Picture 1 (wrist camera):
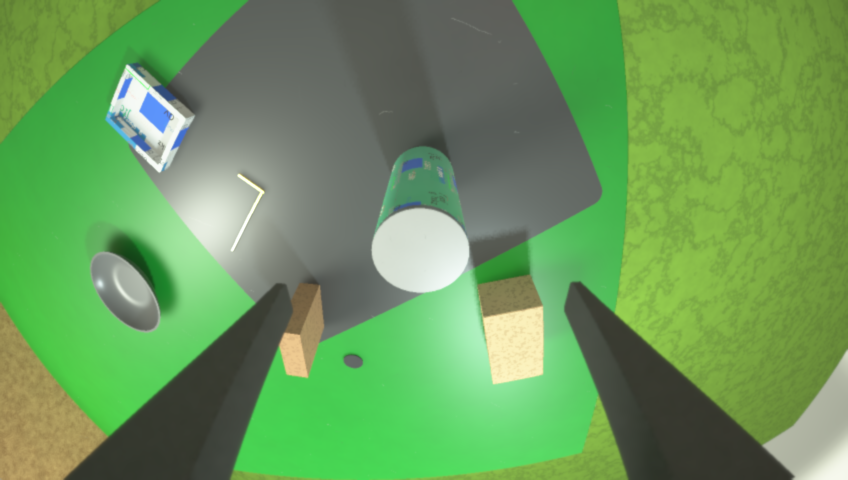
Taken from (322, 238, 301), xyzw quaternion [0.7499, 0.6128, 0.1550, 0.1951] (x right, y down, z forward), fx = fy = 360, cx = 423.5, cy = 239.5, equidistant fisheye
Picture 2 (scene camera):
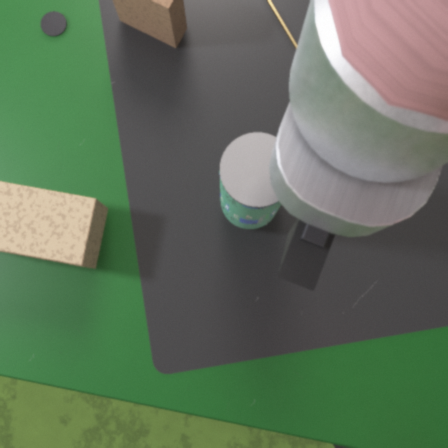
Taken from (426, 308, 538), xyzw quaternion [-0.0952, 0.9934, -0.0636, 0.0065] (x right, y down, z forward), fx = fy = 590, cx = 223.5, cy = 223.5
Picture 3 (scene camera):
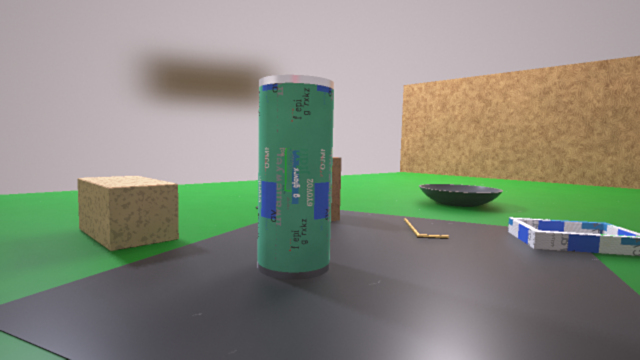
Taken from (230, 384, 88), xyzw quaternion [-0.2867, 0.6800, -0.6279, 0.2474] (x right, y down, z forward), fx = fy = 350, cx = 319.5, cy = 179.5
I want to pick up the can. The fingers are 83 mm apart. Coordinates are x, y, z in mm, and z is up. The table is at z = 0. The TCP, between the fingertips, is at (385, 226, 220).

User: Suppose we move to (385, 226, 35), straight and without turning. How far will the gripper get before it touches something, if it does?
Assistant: About 164 mm
